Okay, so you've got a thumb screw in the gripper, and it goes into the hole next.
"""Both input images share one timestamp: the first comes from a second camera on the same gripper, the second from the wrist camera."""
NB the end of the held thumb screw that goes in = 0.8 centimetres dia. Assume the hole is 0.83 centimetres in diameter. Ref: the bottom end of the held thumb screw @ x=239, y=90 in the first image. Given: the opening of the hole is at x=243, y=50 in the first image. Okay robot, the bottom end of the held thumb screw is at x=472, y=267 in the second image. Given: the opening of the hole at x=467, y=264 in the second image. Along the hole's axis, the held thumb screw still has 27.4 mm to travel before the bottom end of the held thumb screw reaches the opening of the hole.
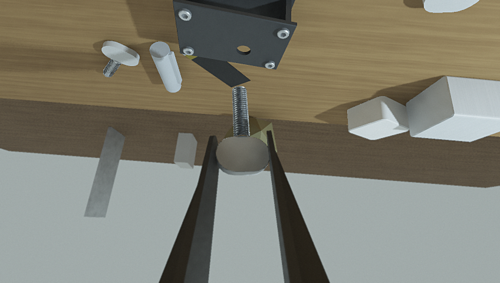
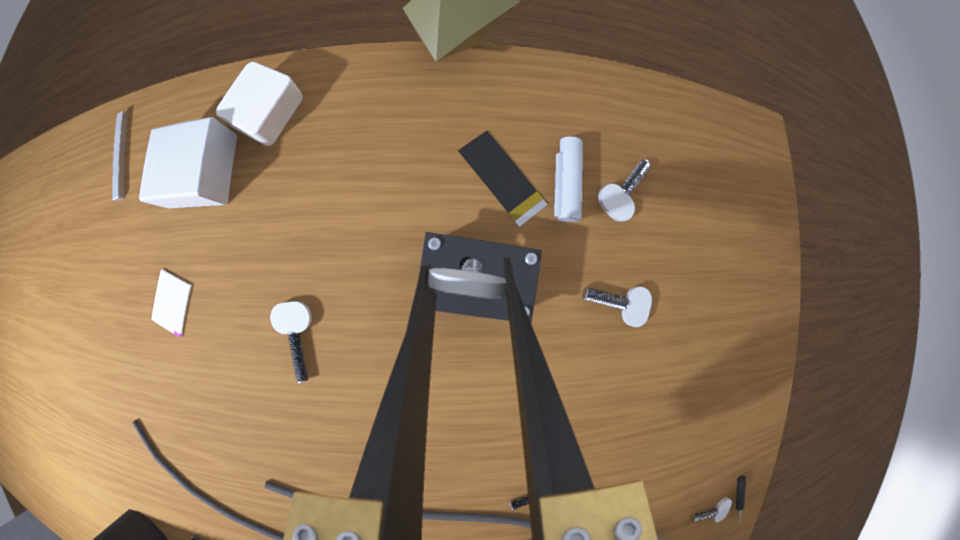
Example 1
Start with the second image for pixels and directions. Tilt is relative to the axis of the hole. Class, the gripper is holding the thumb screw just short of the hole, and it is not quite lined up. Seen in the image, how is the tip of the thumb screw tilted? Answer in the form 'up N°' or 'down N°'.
up 8°
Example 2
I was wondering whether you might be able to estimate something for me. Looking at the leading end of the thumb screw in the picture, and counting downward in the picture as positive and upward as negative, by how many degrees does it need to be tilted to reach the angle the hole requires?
+8°
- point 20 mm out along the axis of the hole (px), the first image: x=240, y=80
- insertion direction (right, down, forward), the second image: [-0.11, 0.01, 0.99]
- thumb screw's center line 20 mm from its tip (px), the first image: x=241, y=122
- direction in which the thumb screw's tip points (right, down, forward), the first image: [-0.06, -0.89, 0.45]
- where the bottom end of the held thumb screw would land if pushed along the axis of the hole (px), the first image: x=243, y=48
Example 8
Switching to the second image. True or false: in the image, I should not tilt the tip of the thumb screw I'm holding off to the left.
False
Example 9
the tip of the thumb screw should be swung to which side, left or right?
left
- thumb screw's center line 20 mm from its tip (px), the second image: x=470, y=274
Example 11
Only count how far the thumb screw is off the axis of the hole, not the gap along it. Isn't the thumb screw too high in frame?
No
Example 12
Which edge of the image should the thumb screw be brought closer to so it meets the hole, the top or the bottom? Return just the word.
top
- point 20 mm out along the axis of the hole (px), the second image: x=470, y=263
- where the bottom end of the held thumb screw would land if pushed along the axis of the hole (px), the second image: x=467, y=268
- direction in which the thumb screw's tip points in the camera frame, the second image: [0.02, -0.13, 0.99]
